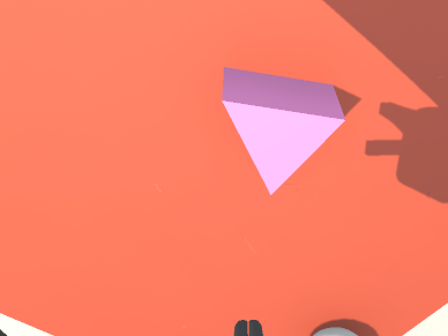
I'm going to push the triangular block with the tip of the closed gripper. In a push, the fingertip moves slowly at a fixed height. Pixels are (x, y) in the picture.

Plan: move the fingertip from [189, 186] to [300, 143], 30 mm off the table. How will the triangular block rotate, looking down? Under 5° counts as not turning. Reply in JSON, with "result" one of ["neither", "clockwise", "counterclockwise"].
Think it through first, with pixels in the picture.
In the picture, it goes mostly right.
The center of mass is at [277, 121]. Projected to the push's height, it's at [278, 129].
The push's line passes below the center of mass.
Pushing right, below the center of mass, turns it counterclockwise.
Answer: {"result": "counterclockwise"}
